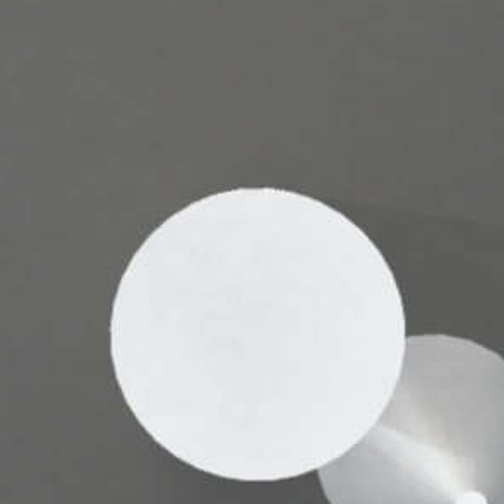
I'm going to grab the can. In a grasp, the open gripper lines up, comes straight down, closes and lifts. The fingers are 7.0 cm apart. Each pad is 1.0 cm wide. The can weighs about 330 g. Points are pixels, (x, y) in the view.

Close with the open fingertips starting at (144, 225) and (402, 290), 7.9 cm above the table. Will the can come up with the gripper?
Yes.
